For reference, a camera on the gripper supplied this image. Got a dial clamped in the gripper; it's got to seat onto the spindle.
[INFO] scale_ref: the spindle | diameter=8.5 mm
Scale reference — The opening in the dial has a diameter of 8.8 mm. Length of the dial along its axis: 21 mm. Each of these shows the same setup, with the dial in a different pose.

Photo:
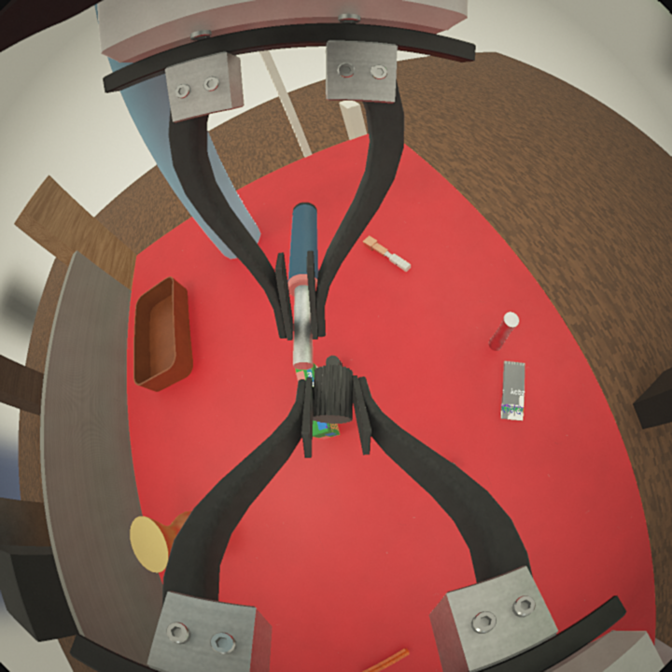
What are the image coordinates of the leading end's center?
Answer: (333, 372)

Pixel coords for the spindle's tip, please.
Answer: (303, 365)

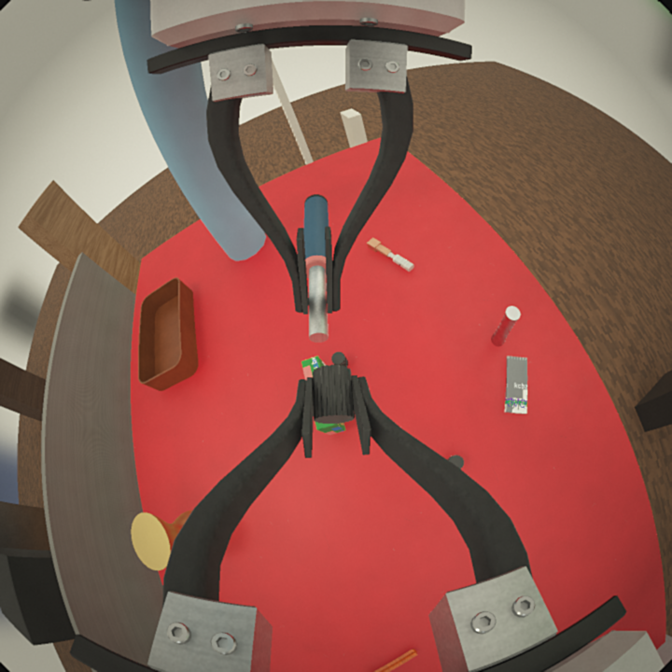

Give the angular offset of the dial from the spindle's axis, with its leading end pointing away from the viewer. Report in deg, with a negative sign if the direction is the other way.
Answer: -2.1

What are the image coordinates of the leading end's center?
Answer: (331, 372)

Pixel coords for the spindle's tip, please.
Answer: (318, 337)

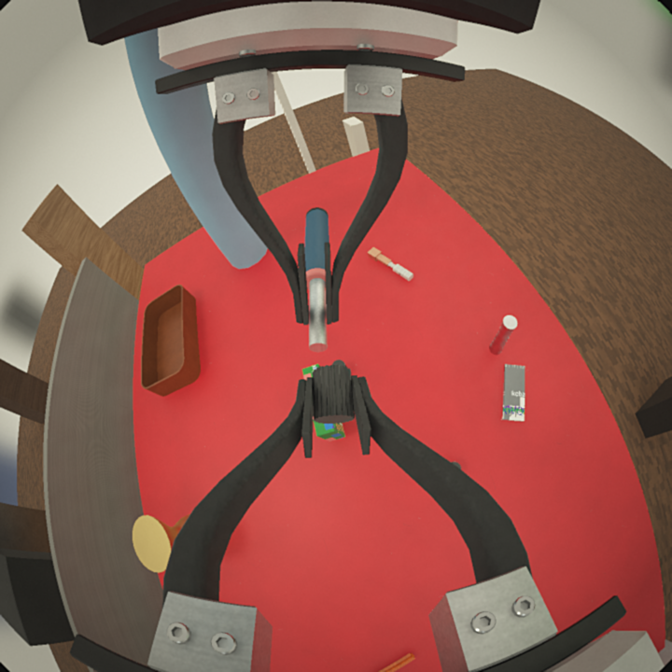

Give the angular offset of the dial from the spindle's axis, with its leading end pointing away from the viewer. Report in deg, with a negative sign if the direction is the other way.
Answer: -3.5

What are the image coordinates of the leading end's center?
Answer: (331, 372)

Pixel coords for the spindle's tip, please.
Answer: (318, 347)
